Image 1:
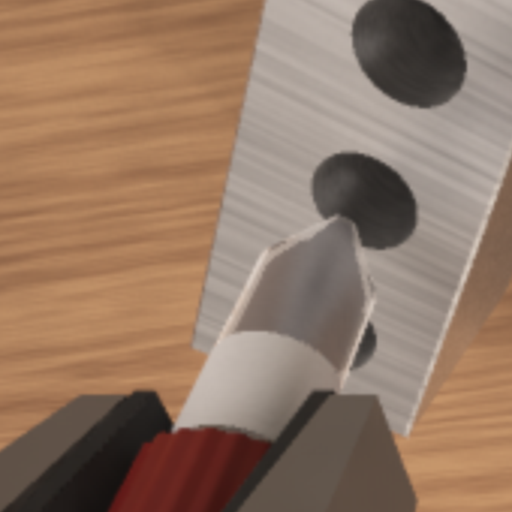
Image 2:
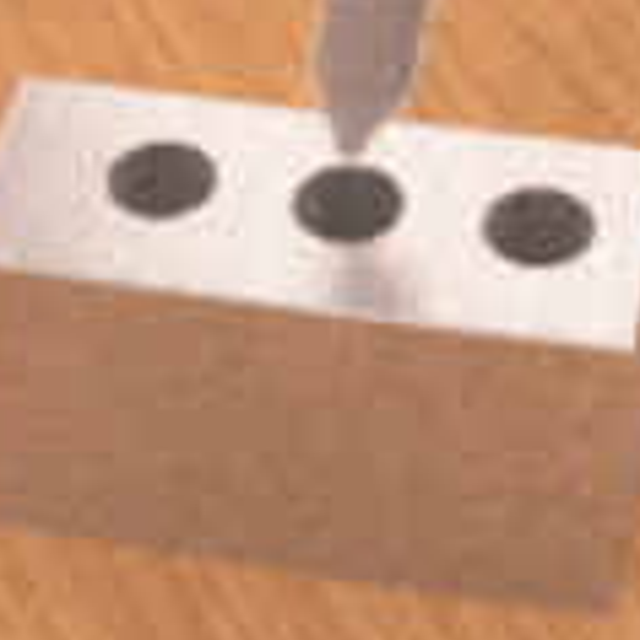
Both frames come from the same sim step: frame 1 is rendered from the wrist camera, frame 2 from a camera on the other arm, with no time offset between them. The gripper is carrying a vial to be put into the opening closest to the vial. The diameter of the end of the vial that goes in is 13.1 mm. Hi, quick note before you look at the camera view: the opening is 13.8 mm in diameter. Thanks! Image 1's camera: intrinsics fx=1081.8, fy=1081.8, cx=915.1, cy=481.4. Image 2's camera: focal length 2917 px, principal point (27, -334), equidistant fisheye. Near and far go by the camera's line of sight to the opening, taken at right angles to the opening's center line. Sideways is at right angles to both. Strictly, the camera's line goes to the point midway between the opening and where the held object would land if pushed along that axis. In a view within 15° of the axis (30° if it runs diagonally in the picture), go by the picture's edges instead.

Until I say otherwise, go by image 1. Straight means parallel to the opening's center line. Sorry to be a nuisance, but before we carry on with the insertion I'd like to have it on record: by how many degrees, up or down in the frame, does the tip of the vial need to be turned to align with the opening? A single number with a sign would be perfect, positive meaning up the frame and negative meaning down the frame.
-13°

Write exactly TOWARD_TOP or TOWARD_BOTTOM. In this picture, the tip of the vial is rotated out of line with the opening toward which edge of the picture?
TOWARD_TOP
